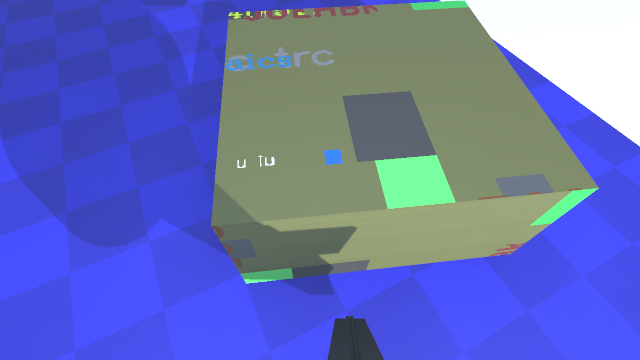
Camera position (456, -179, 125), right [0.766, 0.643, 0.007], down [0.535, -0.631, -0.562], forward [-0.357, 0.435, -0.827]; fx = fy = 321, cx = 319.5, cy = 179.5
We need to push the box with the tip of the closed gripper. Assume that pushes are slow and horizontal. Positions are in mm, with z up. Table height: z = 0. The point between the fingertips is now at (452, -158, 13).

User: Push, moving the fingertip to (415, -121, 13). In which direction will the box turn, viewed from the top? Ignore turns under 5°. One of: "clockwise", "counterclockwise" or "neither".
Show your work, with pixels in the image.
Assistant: The push goes from (348, 329) to (331, 190).
In the image, it goes mostly up.
The center of mass is at (364, 129). Projected to the push's height, it's at (361, 147).
The push's line passes left of the center of mass.
Pushing up, left of the center of mass, turns it clockwise.
Answer: clockwise
